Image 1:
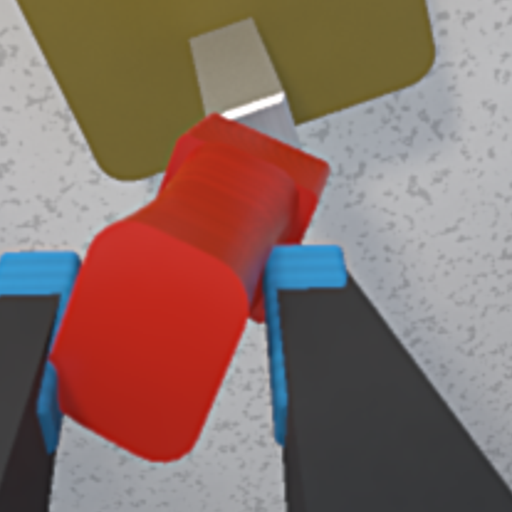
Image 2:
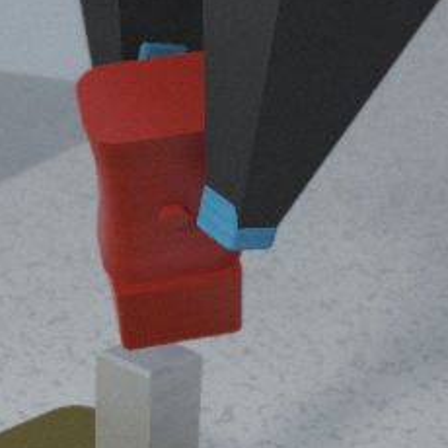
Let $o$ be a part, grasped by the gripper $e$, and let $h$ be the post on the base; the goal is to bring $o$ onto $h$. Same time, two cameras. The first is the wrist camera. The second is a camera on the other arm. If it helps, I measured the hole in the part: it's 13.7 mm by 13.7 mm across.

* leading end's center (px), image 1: [247, 195]
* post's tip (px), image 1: [257, 140]
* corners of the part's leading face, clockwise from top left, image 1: [210, 108], [334, 164], [284, 281], [166, 224]
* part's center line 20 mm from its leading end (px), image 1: [211, 246]
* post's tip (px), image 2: [149, 351]
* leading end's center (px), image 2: [172, 295]
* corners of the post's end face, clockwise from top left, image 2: [103, 350], [148, 332], [196, 352], [151, 371]
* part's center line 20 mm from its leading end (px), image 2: [167, 214]
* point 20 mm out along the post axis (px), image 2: [152, 244]
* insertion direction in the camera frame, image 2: [-0.05, 0.90, 0.44]
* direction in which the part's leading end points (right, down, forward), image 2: [0.01, 0.57, 0.82]
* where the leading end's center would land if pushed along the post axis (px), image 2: [170, 357]
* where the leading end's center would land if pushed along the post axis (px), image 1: [235, 152]

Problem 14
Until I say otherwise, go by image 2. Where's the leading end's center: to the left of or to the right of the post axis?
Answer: right

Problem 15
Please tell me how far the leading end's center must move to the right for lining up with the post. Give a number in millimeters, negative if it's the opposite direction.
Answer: -3.7

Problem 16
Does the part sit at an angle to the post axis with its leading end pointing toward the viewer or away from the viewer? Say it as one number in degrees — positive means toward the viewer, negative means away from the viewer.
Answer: -29

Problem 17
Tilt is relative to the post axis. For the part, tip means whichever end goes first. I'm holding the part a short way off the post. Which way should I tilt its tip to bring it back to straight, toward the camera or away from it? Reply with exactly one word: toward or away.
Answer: toward

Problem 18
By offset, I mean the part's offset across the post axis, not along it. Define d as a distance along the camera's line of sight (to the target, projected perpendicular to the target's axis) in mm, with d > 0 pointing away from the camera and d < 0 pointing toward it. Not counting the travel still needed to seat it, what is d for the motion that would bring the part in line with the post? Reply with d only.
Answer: 2.1

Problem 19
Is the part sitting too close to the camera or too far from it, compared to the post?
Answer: Too close

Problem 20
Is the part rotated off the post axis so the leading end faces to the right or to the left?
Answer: right

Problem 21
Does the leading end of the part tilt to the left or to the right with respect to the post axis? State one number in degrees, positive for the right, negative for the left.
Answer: 4

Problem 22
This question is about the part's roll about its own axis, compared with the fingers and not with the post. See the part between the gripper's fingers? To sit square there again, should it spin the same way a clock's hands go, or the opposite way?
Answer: It should spin the opposite way to a clock's hands, by 22°.
